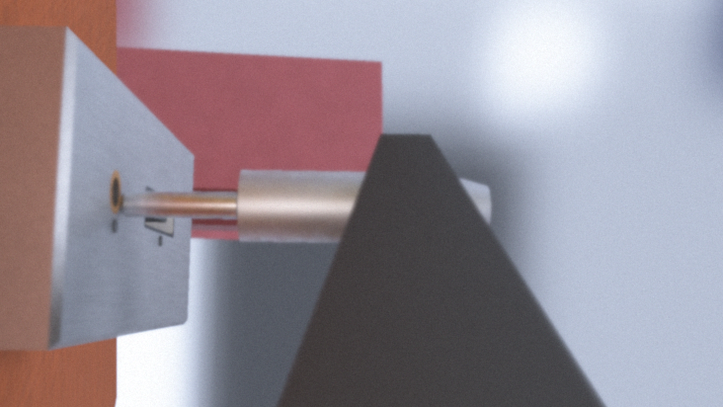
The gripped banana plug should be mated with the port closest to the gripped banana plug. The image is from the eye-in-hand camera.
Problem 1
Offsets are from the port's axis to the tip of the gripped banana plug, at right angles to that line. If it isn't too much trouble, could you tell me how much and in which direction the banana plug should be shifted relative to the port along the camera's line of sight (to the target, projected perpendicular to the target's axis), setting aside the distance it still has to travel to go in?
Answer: 3.8 mm toward the camera
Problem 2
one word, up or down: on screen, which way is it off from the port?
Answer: down
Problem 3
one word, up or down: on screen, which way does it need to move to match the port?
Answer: up
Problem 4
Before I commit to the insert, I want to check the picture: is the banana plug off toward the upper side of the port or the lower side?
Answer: It's off toward the lower side in the picture.
